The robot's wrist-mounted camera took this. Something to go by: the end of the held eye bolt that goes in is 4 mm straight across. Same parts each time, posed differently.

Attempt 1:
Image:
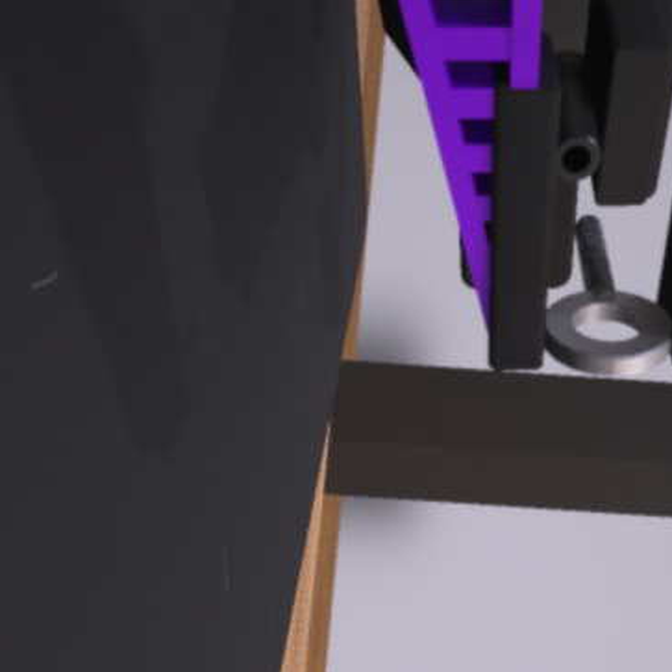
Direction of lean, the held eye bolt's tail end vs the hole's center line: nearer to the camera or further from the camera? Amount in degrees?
nearer, 10°

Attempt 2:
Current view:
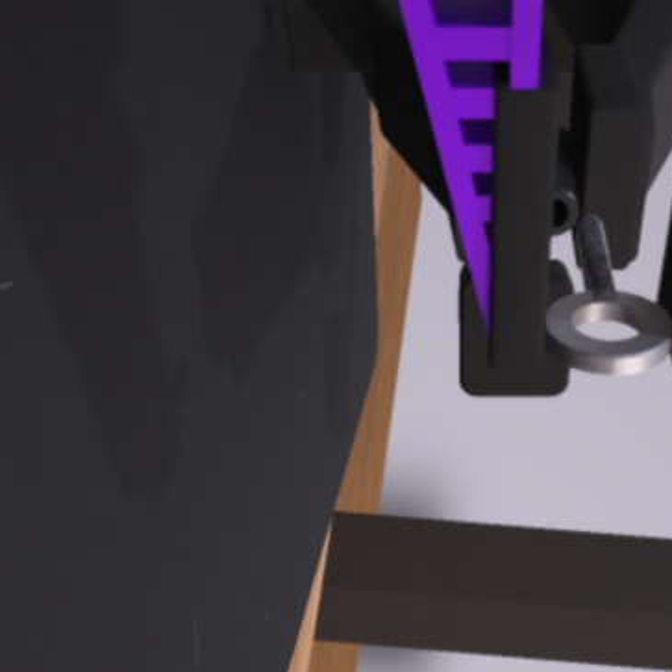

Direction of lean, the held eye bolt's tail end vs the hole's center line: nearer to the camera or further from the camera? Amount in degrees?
0°

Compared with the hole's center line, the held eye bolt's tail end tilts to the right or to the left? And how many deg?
0°

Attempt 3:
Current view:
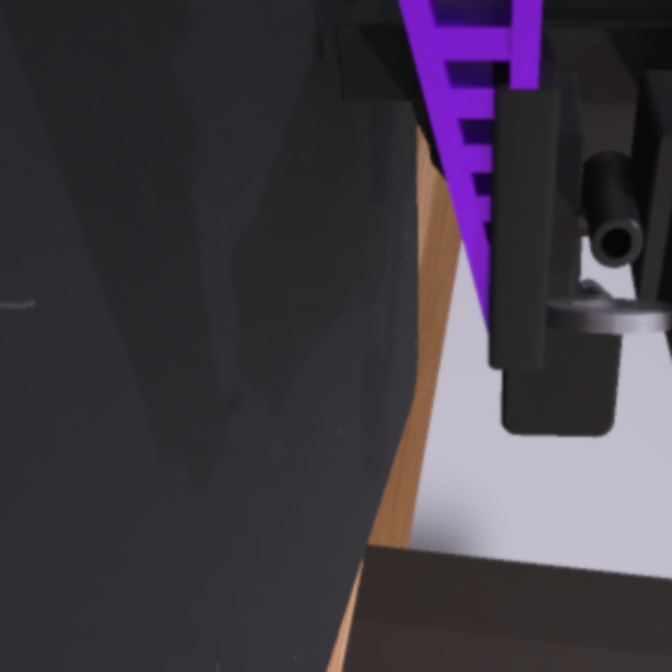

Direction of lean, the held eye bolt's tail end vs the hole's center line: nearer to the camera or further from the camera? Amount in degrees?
nearer, 20°

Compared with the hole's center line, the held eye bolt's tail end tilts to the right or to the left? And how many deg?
right, 5°

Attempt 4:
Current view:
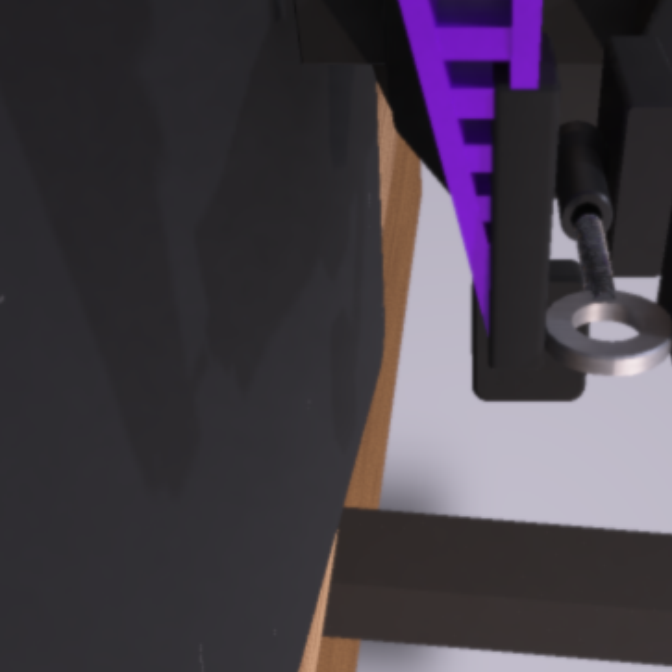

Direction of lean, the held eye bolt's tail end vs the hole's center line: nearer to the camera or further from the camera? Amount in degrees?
0°

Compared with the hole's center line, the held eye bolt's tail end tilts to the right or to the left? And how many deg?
0°

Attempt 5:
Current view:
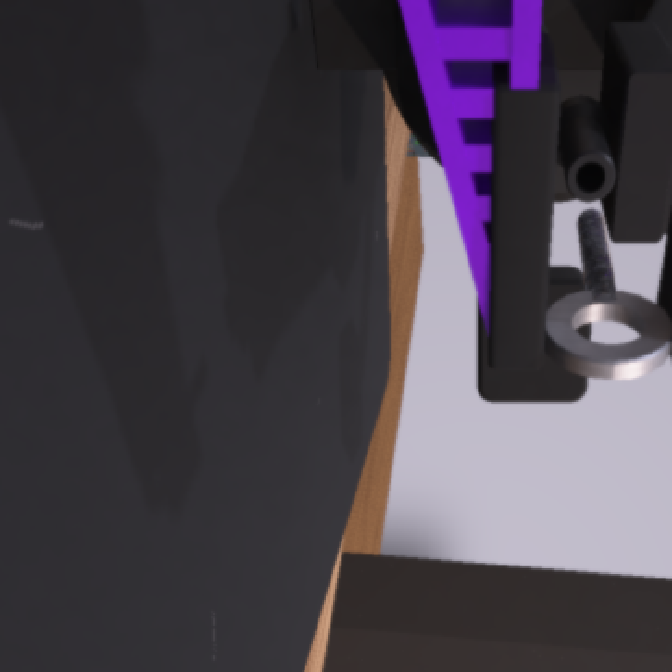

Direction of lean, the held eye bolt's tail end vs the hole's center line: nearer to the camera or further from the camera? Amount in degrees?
further, 5°

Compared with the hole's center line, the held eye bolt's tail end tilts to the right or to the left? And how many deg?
left, 2°
